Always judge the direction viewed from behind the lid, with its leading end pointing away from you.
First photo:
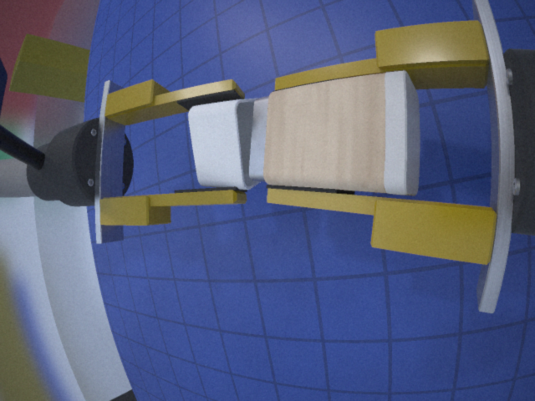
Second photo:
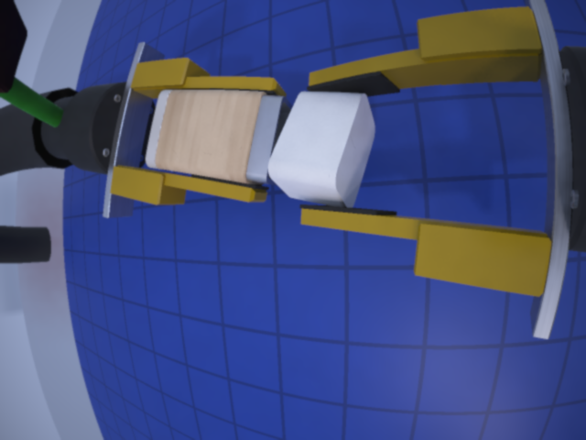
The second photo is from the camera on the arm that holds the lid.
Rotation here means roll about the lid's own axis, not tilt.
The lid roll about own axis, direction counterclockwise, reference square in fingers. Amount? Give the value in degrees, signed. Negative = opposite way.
-22
